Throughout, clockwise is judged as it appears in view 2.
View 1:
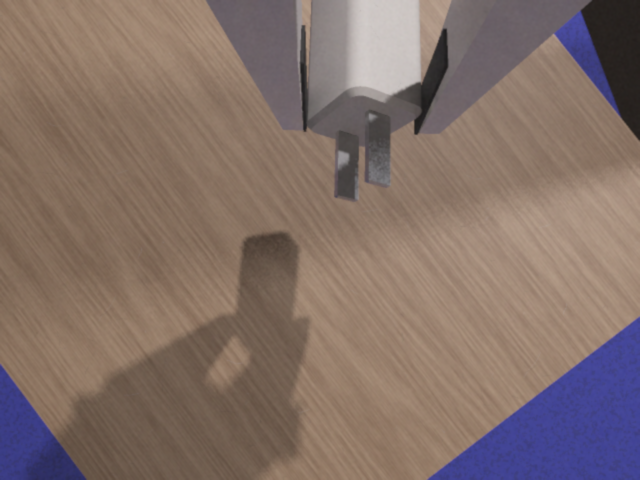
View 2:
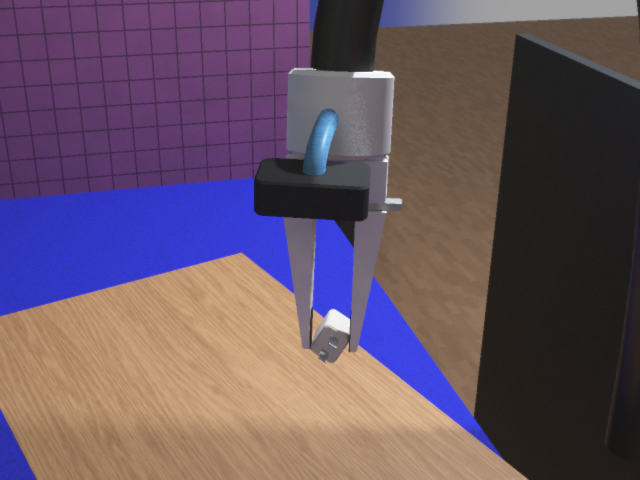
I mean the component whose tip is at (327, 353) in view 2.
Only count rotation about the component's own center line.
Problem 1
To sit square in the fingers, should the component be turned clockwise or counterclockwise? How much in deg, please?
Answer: Counterclockwise, 31°

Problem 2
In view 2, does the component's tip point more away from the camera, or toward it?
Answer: Toward

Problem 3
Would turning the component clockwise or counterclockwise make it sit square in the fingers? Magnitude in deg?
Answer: Counterclockwise, 31°
